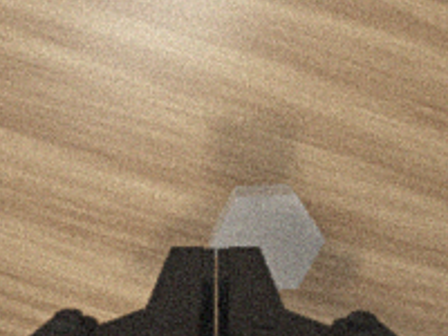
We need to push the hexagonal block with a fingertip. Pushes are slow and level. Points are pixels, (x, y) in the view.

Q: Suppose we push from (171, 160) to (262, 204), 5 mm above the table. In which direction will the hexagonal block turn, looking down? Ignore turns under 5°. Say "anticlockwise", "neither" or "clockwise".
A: clockwise
